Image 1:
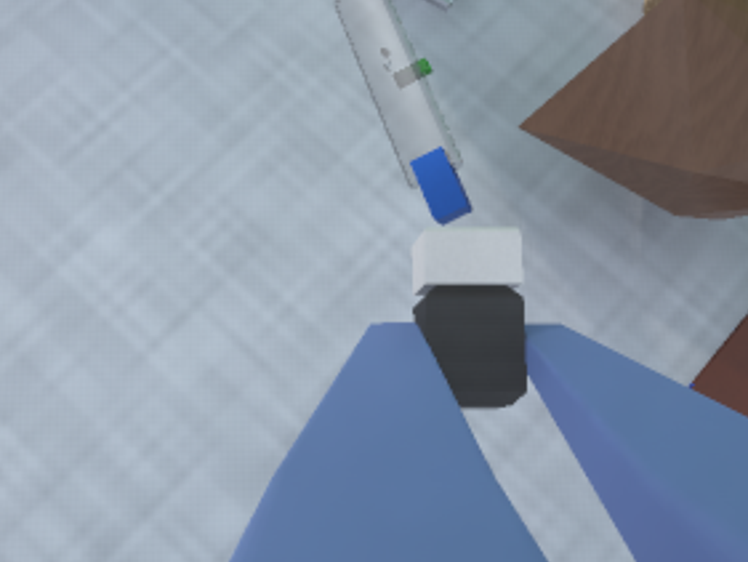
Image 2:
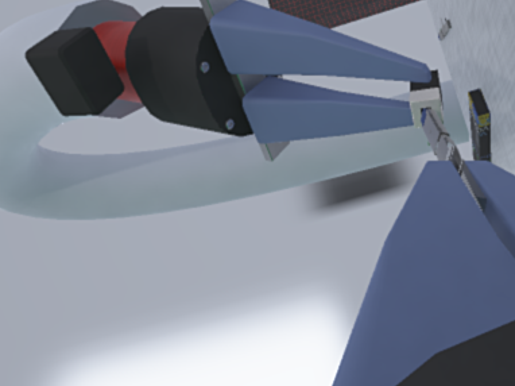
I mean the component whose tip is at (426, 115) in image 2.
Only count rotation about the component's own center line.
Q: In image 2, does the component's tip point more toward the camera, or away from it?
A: Away
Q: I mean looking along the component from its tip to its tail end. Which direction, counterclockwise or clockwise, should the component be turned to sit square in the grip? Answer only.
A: Clockwise
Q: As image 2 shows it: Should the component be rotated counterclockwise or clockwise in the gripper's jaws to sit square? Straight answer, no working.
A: Counterclockwise
